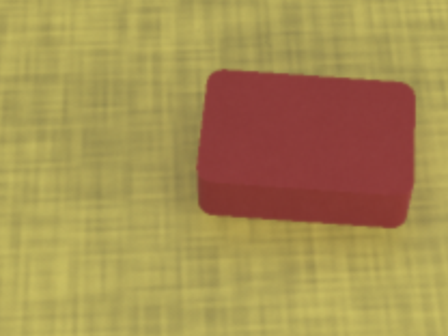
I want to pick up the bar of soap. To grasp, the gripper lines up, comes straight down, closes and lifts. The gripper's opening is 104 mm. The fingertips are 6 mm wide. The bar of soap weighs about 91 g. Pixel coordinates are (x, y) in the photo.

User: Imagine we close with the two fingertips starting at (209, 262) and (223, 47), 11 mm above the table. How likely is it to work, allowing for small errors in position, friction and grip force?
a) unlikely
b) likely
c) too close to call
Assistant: b
